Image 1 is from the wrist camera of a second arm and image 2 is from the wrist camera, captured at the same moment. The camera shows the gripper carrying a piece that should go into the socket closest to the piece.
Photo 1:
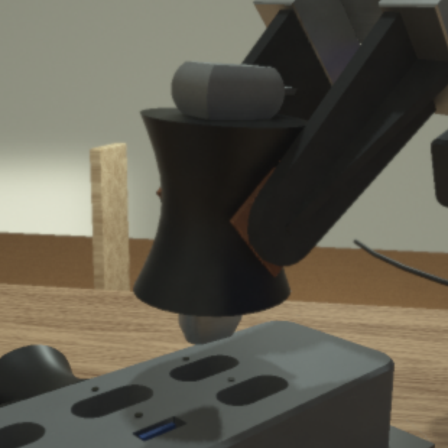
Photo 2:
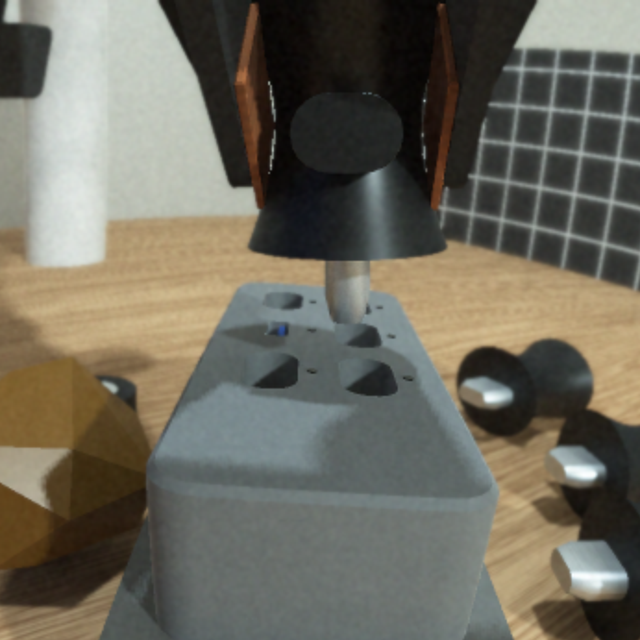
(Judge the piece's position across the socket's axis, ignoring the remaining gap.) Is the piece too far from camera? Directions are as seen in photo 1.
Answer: No
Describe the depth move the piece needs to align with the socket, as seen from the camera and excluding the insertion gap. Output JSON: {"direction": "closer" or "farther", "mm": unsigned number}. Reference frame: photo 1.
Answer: {"direction": "farther", "mm": 5.4}
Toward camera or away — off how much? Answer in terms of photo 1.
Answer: 5.4 mm toward the camera.
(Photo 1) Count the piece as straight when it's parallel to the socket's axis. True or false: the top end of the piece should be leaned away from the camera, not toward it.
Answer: True
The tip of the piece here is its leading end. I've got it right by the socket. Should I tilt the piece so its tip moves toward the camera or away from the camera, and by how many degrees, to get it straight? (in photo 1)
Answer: Tip toward the camera, 4°
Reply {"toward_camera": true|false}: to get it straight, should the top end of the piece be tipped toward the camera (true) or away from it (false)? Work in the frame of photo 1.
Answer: {"toward_camera": false}
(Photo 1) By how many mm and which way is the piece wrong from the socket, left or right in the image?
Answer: 1.3 mm right
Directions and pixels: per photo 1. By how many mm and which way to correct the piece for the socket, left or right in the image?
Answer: 1.3 mm left
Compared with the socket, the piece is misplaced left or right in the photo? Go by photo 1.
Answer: Right
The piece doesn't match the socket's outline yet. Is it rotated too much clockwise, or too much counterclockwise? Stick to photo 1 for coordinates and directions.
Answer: It's rotated too much clockwise.
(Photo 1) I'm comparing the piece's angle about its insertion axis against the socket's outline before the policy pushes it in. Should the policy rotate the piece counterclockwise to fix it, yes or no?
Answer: Yes.
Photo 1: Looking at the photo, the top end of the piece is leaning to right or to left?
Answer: right
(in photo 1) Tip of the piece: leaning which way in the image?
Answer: Left
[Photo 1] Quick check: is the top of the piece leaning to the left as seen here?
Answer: No.
